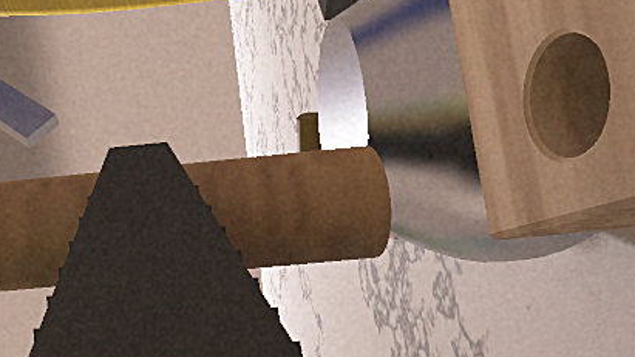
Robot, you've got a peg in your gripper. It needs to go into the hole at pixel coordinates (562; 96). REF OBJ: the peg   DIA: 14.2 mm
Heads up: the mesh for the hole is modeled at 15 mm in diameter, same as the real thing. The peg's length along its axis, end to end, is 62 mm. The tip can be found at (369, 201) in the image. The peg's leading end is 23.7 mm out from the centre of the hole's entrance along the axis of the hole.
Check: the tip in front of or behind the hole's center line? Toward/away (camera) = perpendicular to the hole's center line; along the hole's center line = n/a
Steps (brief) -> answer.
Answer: Tip at (369, 201), hole at (562, 96)
Gap along the axis ≈ 23.7 mm
Pushed straight in, it lands at (562, 183)
Its miss has a component of 4.1 px away from the viewer
Scale that way ≈ 5.31 px/mm
Offset = 4.1 / 5.31 = 0.8 mm
Answer: behind

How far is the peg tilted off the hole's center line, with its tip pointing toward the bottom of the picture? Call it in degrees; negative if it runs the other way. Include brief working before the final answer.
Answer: Tip at (369, 201)
30 mm back along its center line: (132, 224)
If it were straight, that would be at (132, 224)
The difference has a component of 0.1 px toward the top of the picture
At about 7.76 px/mm, that's 0.1 / 7.76 = 0.0 mm
Its rear end leans asin(0.0 / 30) = 0° that way
Answer: 0

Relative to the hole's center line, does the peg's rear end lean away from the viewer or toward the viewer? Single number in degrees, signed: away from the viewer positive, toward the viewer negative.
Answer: 0

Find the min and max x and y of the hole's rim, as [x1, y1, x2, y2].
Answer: [525, 33, 606, 157]

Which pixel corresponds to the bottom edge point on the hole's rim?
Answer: (565, 158)

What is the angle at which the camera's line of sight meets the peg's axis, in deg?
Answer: 71°

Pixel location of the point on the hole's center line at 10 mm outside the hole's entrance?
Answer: (478, 105)

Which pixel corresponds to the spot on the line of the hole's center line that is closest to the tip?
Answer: (365, 116)
